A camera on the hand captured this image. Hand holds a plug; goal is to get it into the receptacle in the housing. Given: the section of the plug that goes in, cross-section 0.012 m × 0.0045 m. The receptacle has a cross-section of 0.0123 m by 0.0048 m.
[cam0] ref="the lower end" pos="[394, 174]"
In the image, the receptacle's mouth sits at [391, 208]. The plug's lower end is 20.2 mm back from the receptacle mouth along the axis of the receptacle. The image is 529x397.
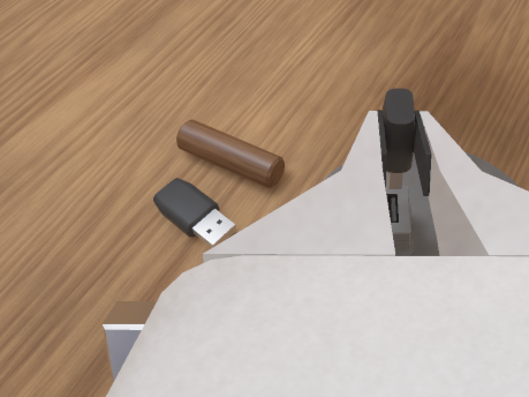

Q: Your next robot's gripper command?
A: It's lined up and straight, so push it straight in.
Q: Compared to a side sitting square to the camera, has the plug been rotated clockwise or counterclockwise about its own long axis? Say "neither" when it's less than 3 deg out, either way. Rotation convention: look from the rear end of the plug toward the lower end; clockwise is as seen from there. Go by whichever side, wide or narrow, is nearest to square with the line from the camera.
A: Counterclockwise
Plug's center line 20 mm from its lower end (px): [397, 137]
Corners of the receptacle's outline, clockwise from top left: [384, 193], [397, 193], [398, 222], [385, 222]
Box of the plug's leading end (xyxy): [387, 160, 401, 189]
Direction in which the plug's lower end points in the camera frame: [-0.01, 0.63, 0.78]
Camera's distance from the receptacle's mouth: 21.6 cm
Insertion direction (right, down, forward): [-0.02, 0.64, 0.77]
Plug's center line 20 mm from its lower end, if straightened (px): [397, 136]
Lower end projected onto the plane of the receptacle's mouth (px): [391, 208]
